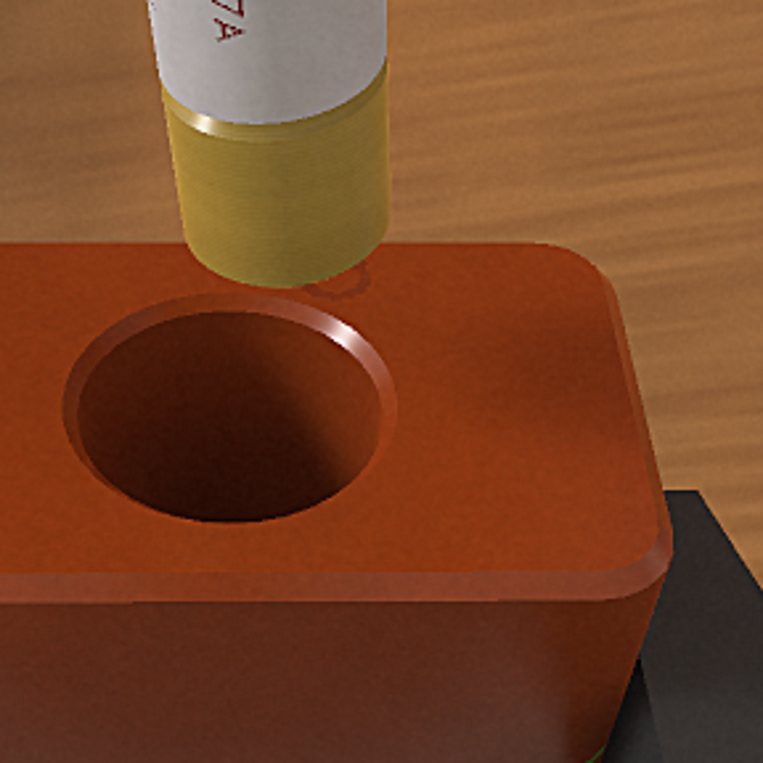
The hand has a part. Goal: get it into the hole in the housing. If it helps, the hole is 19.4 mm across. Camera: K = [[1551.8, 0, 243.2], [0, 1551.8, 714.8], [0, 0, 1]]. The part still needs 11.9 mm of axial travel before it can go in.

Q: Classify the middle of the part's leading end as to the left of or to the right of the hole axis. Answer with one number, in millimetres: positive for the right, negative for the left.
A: 3.3

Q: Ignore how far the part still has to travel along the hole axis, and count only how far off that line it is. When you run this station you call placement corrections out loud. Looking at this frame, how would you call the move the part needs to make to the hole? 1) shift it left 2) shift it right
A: 1

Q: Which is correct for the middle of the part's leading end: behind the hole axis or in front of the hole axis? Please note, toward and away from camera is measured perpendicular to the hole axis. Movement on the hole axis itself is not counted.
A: Behind

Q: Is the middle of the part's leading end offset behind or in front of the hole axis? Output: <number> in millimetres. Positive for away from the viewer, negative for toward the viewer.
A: 1.3

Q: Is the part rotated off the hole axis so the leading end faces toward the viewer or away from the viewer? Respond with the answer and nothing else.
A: Away

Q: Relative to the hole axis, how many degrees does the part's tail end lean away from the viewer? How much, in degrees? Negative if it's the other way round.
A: -2

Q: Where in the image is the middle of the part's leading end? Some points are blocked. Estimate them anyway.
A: x=287, y=230

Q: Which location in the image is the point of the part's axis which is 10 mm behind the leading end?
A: x=273, y=74

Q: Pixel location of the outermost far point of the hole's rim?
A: x=233, y=300

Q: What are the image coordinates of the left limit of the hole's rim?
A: x=76, y=397

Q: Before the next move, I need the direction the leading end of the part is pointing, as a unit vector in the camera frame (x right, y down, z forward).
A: [0.10, 0.56, 0.82]

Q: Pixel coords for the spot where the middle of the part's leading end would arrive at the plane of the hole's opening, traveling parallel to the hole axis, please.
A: x=281, y=387

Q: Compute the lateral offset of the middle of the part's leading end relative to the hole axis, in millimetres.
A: 3.5 mm
